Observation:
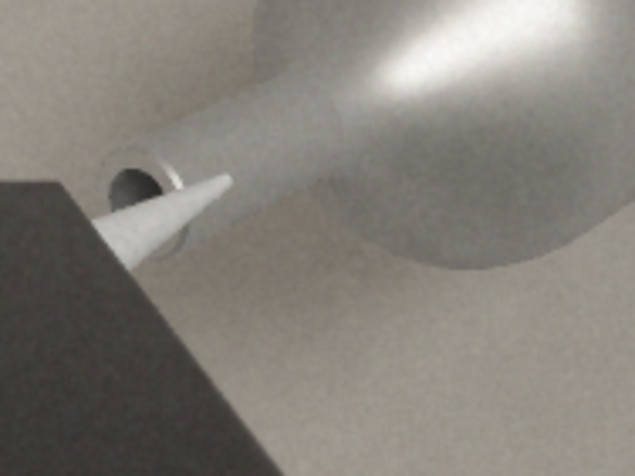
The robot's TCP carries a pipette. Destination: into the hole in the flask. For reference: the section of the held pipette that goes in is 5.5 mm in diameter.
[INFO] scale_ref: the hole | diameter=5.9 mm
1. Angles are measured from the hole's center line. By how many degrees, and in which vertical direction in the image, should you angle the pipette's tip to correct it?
2° down
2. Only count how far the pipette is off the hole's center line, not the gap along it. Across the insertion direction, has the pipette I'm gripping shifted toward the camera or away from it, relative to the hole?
It has shifted toward the camera.
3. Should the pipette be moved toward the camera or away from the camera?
away from the camera
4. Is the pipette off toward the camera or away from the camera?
toward the camera
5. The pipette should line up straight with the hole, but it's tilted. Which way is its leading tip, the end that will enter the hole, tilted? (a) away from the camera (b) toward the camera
a
